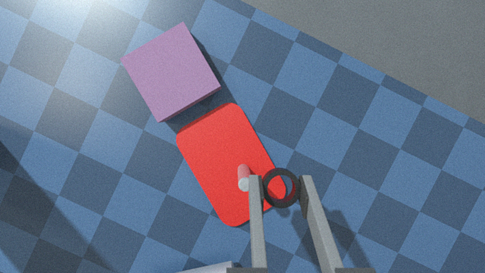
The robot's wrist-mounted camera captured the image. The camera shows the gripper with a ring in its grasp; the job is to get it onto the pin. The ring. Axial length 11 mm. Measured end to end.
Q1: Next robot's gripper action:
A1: Swing the ring's back end 2° toward the bottom of the picture, pivoting on its leading end. Move the ring 20 mm to the left. Then push it straight on.
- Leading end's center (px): (279, 185)
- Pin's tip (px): (245, 184)
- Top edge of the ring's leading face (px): (279, 167)
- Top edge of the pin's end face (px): (245, 178)
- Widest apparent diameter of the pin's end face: 12 px
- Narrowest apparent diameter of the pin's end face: 11 px
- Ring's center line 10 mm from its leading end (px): (281, 188)
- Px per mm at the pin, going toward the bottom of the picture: 1.6
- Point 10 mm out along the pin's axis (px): (246, 188)
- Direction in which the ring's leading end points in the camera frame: [-0.02, -0.03, 1.00]
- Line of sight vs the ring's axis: 12°
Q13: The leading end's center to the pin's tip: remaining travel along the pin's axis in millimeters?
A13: Can't tell exactly from nearly end-on: about 0 to 15 mm. A look from the side would settle it.
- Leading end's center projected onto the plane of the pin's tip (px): (278, 184)
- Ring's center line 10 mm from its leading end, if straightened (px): (281, 189)
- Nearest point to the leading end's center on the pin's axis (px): (245, 186)
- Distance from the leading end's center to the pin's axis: 20 mm
